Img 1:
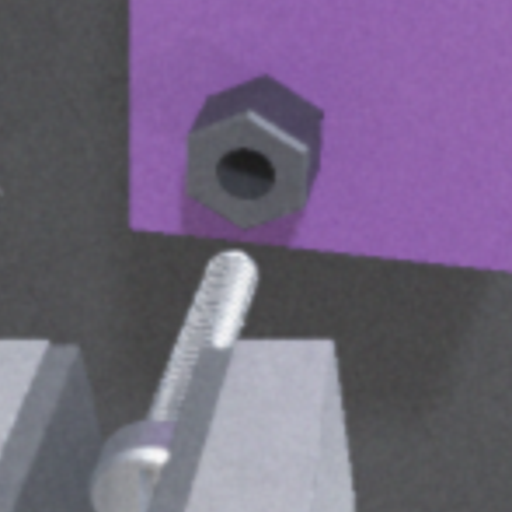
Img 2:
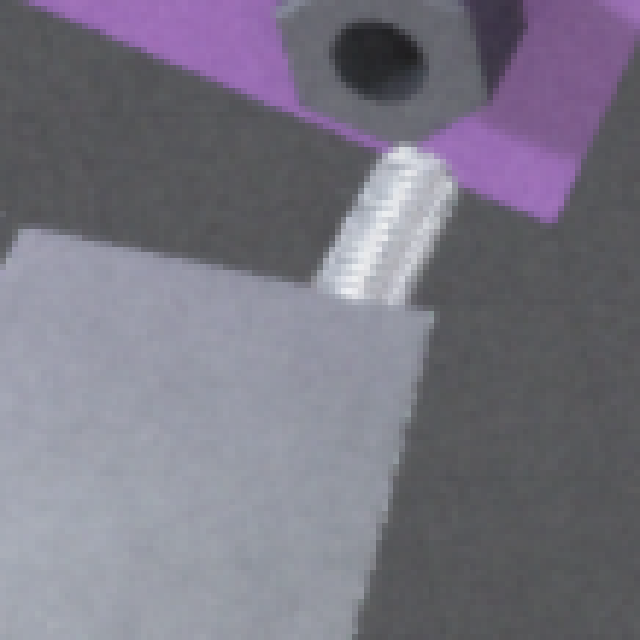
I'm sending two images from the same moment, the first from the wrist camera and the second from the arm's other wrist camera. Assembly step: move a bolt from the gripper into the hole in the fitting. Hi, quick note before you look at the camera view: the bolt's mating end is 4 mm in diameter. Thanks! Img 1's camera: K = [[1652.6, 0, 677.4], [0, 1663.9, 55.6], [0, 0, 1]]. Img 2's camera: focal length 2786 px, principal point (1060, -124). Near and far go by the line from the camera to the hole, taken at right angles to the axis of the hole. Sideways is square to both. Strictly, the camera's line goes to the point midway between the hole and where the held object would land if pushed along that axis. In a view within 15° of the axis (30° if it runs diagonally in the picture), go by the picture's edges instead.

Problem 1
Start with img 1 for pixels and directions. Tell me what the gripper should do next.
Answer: Shift the bolt 2.1 mm to the left and 3.8 mm nearer to the camera. Then guide it straight in.
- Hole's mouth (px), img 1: (245, 174)
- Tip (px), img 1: (233, 272)
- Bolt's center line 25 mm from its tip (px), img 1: (152, 485)
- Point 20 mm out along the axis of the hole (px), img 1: (184, 313)
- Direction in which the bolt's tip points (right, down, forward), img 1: [-0.03, -0.43, 0.90]
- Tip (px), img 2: (417, 181)
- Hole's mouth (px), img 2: (378, 62)
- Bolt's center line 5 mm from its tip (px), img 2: (383, 248)
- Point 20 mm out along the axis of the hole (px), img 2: (226, 329)
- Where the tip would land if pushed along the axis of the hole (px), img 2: (467, 84)
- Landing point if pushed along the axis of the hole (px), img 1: (254, 220)
